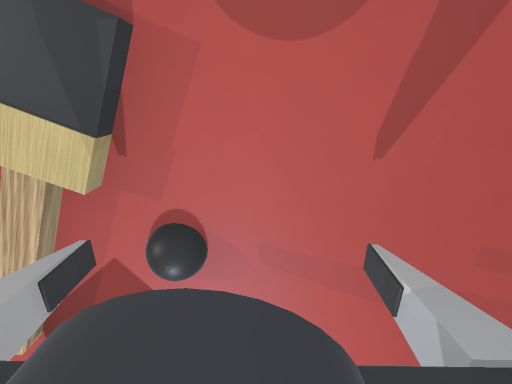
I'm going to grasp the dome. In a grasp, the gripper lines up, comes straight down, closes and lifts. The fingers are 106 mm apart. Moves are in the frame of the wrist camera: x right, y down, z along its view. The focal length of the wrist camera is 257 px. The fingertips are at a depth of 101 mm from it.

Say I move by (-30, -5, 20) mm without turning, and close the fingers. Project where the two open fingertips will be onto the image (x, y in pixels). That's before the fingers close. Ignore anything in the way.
(56, 231) and (282, 234)

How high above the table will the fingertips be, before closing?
11 mm

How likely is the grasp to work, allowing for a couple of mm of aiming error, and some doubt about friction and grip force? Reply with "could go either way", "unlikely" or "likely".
unlikely
